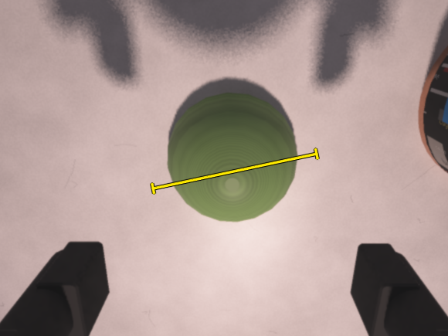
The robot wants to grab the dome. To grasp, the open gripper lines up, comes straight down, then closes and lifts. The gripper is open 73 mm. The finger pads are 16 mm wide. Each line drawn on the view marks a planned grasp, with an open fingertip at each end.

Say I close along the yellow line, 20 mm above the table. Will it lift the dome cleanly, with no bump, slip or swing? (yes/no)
no
